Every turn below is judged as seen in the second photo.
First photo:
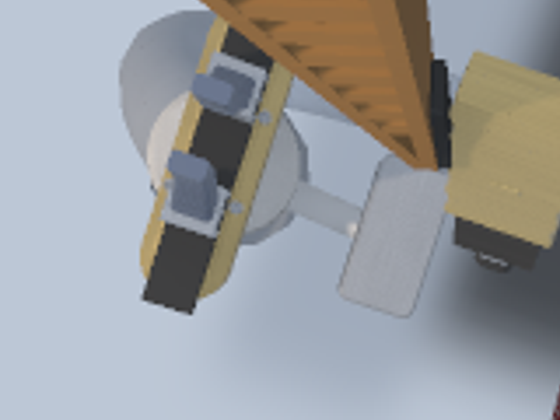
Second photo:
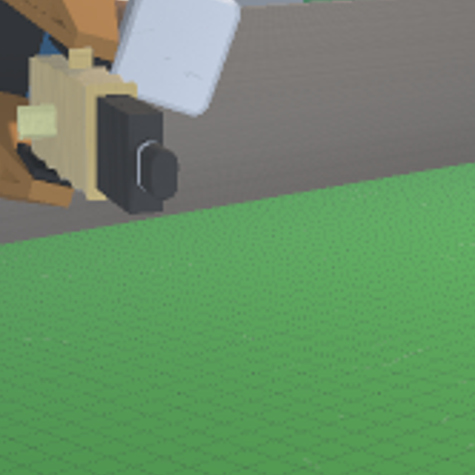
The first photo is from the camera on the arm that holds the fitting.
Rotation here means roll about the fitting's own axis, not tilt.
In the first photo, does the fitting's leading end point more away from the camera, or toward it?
away
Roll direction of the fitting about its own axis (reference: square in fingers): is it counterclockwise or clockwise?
counterclockwise
